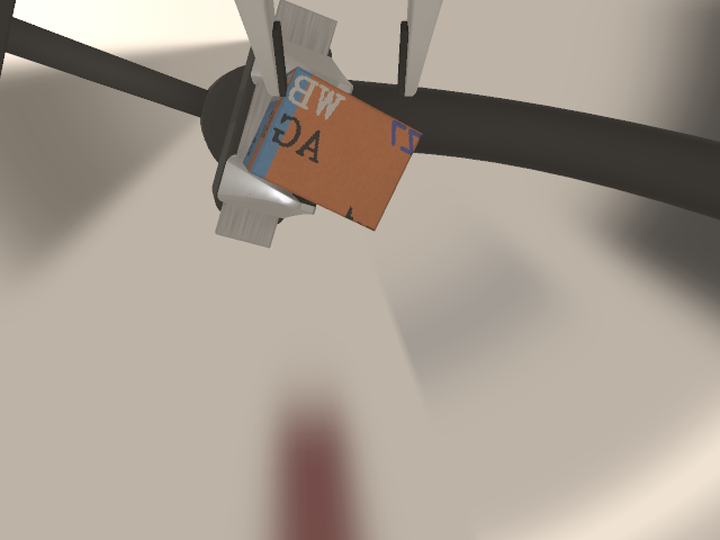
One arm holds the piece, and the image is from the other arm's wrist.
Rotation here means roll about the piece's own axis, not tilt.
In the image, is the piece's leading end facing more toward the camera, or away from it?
Toward
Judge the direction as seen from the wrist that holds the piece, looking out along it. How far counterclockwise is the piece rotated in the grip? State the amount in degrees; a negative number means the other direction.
9
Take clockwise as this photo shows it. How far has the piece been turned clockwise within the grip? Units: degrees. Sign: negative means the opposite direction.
9
